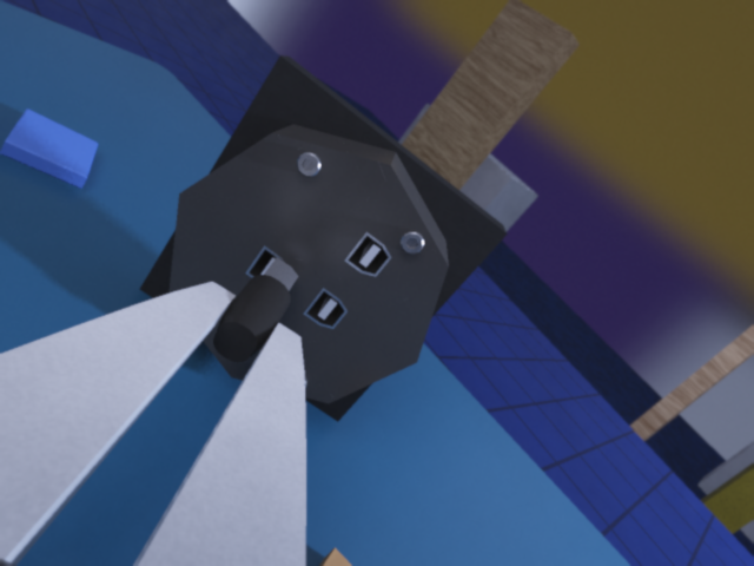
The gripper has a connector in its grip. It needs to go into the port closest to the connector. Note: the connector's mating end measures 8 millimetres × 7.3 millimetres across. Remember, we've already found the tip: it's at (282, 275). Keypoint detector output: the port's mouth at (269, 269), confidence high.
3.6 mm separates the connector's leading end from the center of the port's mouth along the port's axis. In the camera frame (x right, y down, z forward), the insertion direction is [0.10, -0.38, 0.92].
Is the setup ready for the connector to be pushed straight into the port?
No. Tilt the connector's back end 5° to the right and 6° toward the top of the picture, pivoting on its tip. Twist it 3° clockwise, as seen from its back end. Shift the connector 4.5 mm to the left. Then slide it straight in.
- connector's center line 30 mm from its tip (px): (237, 339)
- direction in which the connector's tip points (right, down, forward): [0.17, -0.48, 0.86]
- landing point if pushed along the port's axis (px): (285, 270)
